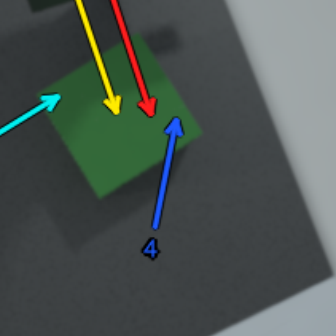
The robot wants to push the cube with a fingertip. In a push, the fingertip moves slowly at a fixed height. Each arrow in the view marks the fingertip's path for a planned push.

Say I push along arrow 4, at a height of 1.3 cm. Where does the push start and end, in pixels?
From [155, 227] to [176, 120]

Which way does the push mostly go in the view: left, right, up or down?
up

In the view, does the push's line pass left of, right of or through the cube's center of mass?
Right of it

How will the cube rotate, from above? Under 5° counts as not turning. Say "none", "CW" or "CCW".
CCW
